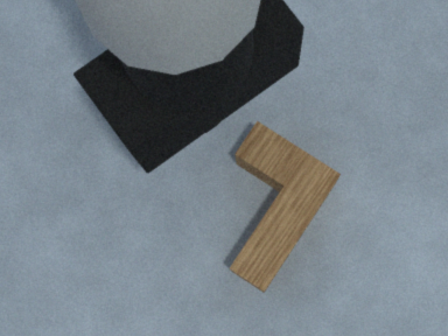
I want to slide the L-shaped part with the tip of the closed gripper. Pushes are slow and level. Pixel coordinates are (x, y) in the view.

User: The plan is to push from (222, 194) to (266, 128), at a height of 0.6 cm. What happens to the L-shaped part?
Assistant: It slides, and turns clockwise by about 45° (seen from above).
